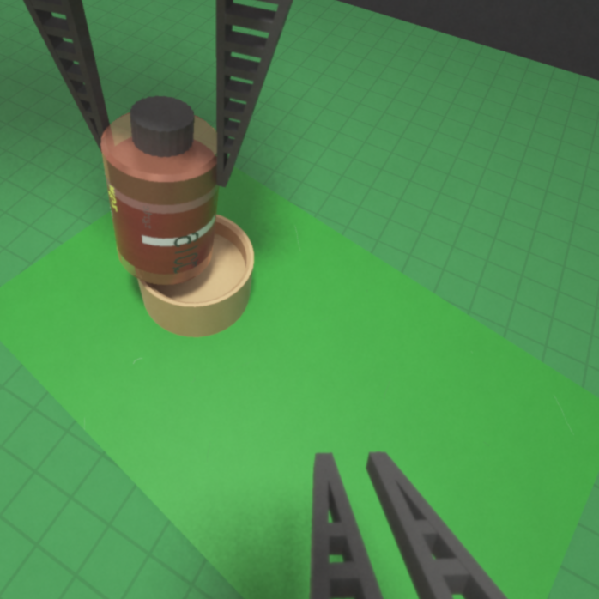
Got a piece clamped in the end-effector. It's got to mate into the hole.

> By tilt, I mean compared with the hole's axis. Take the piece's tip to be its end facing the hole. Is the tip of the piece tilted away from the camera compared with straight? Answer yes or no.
no
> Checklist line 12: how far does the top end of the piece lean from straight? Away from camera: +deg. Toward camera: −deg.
4°
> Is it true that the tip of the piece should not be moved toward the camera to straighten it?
Yes
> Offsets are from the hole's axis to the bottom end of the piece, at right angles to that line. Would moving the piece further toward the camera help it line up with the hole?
Yes
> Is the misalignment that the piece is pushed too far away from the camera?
Yes
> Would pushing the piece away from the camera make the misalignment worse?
Yes
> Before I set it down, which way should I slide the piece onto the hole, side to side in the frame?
Right
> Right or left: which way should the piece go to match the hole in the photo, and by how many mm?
Right, 15.7 mm
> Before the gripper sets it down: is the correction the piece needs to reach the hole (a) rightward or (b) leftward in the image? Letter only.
a
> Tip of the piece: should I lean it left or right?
Right.
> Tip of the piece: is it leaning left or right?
Left.
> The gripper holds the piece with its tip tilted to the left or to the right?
The tip is tilted to the left.
